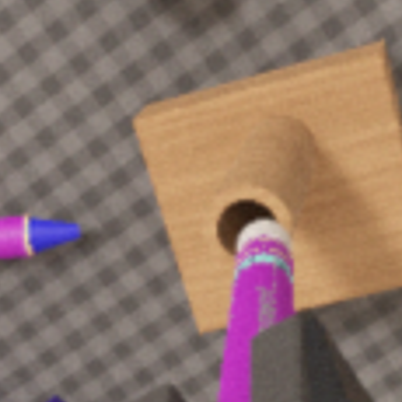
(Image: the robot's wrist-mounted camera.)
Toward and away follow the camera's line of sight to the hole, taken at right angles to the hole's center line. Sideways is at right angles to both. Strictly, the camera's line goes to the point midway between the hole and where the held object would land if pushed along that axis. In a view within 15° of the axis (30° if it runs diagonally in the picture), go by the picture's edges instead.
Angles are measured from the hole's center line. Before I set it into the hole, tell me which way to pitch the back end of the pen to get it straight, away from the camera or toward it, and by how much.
Away from the camera by 5°
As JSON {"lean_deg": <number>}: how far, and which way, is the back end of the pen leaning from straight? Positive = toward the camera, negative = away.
{"lean_deg": 5}
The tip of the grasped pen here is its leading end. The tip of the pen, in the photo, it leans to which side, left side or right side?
left
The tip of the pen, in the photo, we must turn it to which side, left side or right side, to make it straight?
right
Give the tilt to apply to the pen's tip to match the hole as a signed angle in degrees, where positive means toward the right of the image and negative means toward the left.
+4°
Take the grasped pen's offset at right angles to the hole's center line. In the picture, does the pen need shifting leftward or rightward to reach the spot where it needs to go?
It needs shifting leftward.
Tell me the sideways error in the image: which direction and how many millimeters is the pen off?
Right, 4 mm
